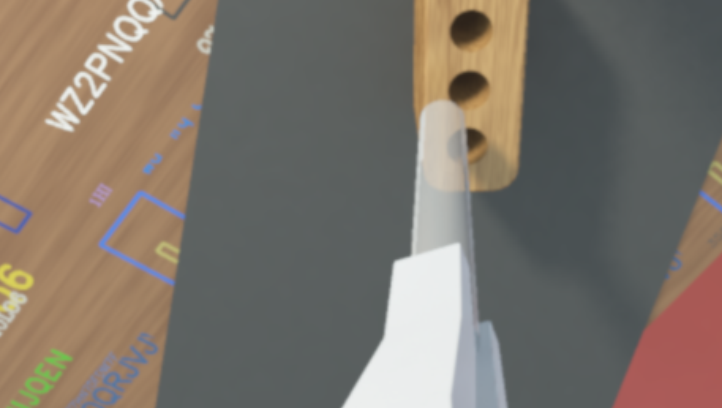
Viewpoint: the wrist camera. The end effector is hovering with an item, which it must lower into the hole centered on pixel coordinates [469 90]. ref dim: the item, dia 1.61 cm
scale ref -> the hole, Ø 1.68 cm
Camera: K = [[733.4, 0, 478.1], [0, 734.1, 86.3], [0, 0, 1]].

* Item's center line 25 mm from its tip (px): (442, 151)

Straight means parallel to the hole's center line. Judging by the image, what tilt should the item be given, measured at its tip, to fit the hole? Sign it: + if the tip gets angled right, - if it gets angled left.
-6°
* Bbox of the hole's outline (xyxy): [448, 70, 490, 110]
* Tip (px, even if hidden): (442, 119)
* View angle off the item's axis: 25 deg

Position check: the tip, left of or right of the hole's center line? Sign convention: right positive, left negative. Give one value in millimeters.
-12.7
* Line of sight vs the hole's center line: 22 deg
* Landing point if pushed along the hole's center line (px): (437, 99)
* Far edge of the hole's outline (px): (474, 109)
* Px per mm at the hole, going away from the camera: 2.4
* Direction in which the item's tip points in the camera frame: [-0.05, -0.38, 0.92]
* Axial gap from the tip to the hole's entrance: 19.5 mm
